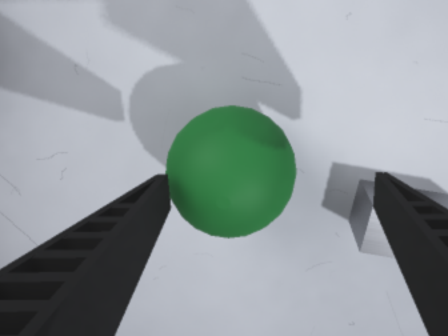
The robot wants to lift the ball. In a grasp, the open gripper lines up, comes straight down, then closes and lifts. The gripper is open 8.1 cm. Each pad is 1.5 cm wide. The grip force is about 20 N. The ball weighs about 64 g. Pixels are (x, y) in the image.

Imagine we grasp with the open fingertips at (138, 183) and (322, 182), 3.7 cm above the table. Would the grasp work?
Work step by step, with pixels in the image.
Way in: clear.
The fingers overlap it by 2.2 cm from their tips.
Width at the pads: 5.6 cm
Once gripped, the pads press on it about 10° from head-on.
Weight: about 64 g
Center of mass: (232, 169), 0.3 cm horizontally from the middle of where it's gripped
The pads can hold that.
Answer: Yes.
